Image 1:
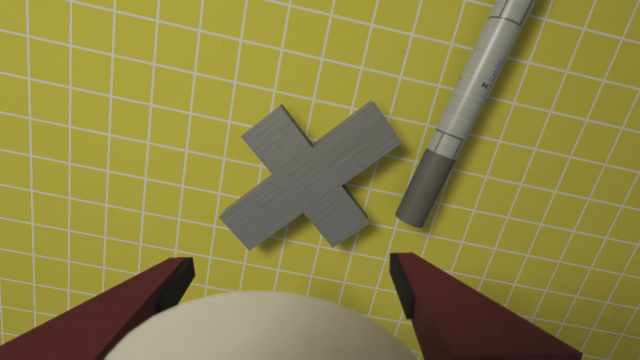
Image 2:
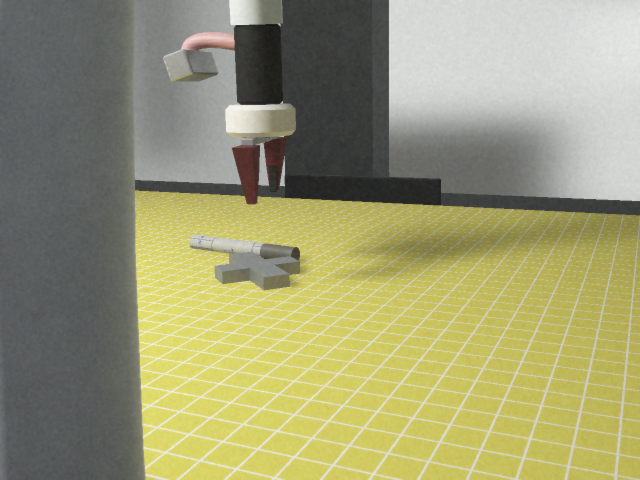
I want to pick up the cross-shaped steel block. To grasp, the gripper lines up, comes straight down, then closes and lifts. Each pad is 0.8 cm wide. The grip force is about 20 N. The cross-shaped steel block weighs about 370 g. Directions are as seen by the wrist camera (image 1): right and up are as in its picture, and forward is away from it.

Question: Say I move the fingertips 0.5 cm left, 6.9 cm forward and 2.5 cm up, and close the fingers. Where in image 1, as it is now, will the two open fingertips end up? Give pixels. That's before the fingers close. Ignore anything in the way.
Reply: [231, 189] and [355, 187]

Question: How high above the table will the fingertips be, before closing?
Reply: 0.4 cm

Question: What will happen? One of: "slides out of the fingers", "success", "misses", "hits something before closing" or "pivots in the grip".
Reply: success

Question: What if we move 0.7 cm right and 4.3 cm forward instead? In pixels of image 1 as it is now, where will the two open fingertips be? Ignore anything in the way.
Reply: [241, 243] and [385, 240]

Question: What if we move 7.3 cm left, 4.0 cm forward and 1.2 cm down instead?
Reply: [69, 271] and [215, 268]

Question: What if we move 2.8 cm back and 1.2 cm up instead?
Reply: [157, 247] and [409, 241]

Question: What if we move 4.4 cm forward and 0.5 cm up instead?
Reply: [228, 231] and [370, 228]

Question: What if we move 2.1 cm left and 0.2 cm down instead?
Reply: [133, 272] and [328, 268]
